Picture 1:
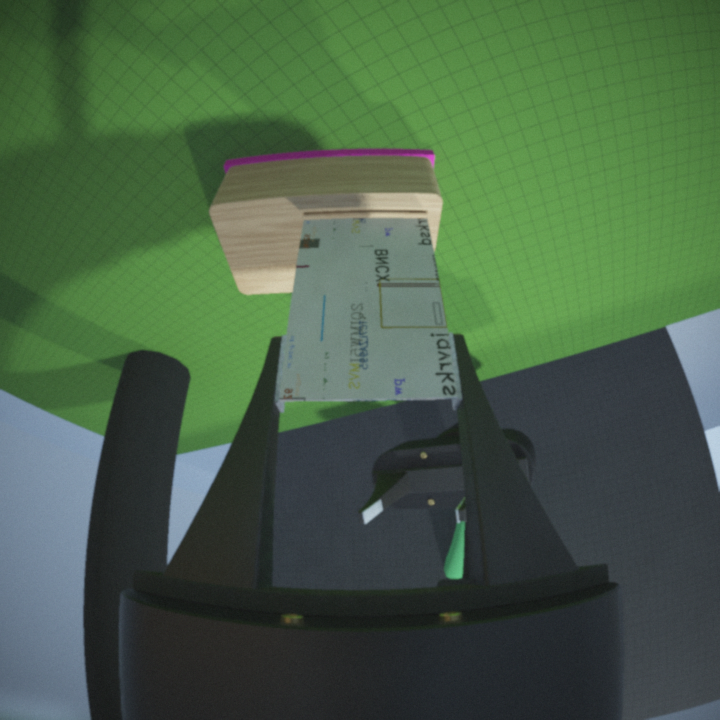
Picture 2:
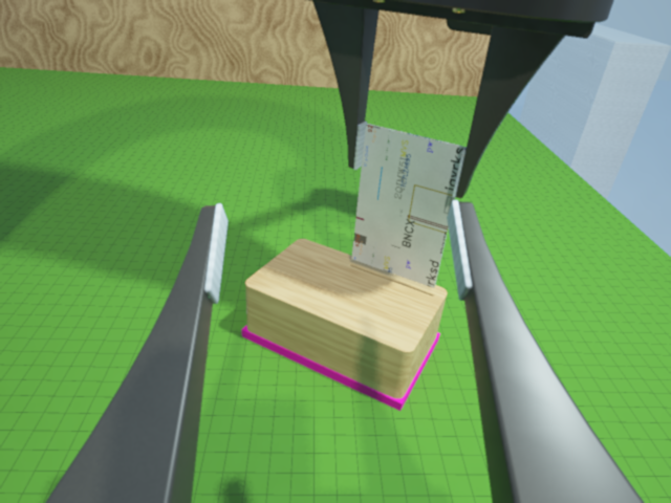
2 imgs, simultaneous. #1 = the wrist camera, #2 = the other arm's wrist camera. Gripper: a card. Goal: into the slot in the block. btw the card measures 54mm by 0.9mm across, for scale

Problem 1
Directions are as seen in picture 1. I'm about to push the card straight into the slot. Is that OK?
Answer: Yes. It's lined up and straight, so push it straight in.
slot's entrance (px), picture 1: (364, 212)
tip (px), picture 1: (365, 218)
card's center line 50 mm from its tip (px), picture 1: (366, 305)
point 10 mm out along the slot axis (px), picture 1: (365, 225)
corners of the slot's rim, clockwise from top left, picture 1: (304, 213), (424, 211), (424, 213), (305, 215)
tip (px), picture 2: (391, 273)
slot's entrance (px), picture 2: (390, 279)
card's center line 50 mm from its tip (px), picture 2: (403, 198)
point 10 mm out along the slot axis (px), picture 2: (392, 265)
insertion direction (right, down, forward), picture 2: [-0.07, 0.84, 0.54]
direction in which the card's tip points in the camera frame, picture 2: [-0.07, 0.84, 0.54]
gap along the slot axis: 4.7 mm
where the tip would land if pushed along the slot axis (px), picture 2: (390, 279)
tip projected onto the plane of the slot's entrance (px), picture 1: (365, 212)
